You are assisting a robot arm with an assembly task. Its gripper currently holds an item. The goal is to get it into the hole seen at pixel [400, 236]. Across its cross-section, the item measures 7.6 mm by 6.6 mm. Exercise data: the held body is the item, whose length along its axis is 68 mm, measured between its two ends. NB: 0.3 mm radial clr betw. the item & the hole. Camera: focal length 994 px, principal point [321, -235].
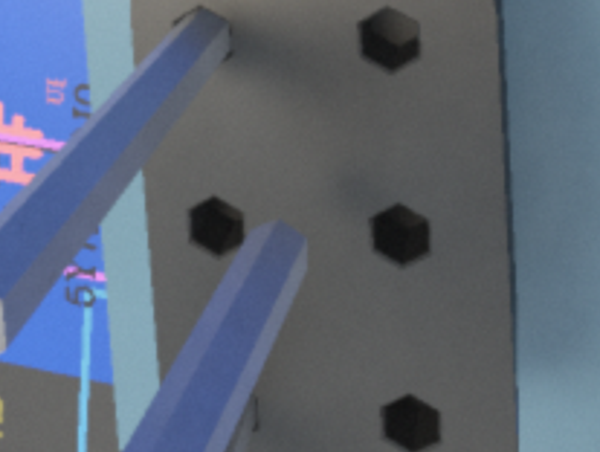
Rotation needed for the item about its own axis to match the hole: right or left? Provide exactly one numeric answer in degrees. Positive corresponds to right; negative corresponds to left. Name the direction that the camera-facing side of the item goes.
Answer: -3
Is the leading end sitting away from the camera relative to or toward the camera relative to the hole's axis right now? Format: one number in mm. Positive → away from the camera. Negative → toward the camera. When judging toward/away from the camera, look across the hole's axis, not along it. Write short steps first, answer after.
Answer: Leading end at [280, 247], hole at [400, 236]
Gap along the axis ≈ 16.1 mm
Pushed straight in, it lands at [308, 177]
Its miss has a component of 24.0 px toward the camera
Scale that way ≈ 7.21 px/mm
Offset = 24.0 / 7.21 = 3.3 mm
=> -3.3
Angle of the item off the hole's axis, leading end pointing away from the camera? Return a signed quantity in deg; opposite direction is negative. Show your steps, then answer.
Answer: Leading end at [280, 247]
20 mm back along its center line: [217, 369]
If it were straight, that would be at [232, 366]
The difference has a component of 8.8 px away from the camera
At about 9.56 px/mm, that's 8.8 / 9.56 = 0.9 mm
Its rear end leans asin(0.9 / 20) = 3° that way, so its leading end points toward the camera
=> -3
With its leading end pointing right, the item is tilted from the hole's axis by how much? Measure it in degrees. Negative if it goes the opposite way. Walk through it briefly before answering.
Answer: Leading end at [280, 247]
20 mm back along its center line: [217, 369]
If it were straight, that would be at [232, 366]
The difference has a component of 13.9 px left
At about 10.59 px/mm, that's 13.9 / 10.59 = 1.3 mm
Its rear end leans asin(1.3 / 20) = 4° that way, so its leading end points right
=> 4
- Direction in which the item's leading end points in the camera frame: [0.26, -0.12, 0.96]
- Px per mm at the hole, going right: 8.0
